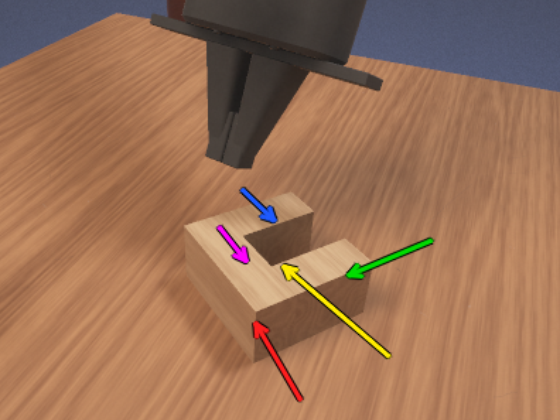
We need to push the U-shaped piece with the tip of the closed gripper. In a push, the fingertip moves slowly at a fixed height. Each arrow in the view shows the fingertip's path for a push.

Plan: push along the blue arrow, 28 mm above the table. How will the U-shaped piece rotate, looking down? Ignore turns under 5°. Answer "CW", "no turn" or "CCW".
CW
